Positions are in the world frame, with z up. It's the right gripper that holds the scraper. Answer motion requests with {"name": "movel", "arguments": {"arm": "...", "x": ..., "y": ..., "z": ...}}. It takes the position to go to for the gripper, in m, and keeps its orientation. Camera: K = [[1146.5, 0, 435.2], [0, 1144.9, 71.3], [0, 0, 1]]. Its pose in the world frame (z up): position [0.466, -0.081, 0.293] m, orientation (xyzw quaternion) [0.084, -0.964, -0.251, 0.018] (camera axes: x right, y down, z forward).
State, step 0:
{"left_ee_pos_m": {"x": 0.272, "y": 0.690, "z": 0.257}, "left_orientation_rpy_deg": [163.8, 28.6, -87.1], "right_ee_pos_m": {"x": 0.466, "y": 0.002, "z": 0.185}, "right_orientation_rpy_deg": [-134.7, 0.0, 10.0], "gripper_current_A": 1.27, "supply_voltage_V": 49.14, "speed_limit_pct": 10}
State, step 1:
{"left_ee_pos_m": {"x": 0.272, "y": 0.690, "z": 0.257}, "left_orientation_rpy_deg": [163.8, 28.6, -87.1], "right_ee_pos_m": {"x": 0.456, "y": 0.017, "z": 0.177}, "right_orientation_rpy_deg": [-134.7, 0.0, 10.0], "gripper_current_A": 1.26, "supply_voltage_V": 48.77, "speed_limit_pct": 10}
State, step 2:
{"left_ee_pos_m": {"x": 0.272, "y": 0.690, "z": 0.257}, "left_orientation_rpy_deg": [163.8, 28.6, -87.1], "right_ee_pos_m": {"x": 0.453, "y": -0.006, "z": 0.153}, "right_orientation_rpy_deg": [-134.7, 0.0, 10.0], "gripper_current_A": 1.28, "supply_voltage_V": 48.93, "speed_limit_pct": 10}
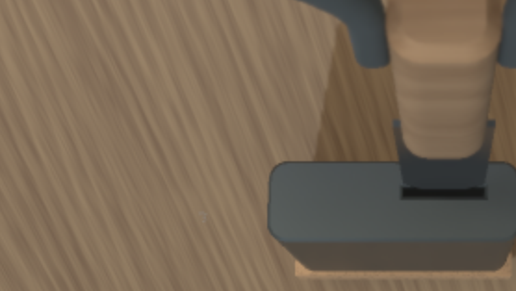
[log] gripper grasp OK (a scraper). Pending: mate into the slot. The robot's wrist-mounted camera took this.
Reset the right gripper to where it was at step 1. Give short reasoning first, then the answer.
Now at {"x": 0.453, "y": -0.006, "z": 0.153}
Move by {"x": 0.003, "y": 0.023, "z": 0.024}
x: 0.453 + 0.003 = 0.456
y: -0.006 + 0.023 = 0.017
z: 0.153 + 0.024 = 0.177
Final answer: {"name": "movel", "arguments": {"arm": "right", "x": 0.456, "y": 0.017, "z": 0.177}}

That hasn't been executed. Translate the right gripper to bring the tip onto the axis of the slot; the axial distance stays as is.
{"name": "movel", "arguments": {"arm": "right", "x": 0.453, "y": -0.006, "z": 0.153}}

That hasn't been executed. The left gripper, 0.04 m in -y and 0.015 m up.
{"name": "movel", "arguments": {"arm": "left", "x": 0.272, "y": 0.650, "z": 0.272}}
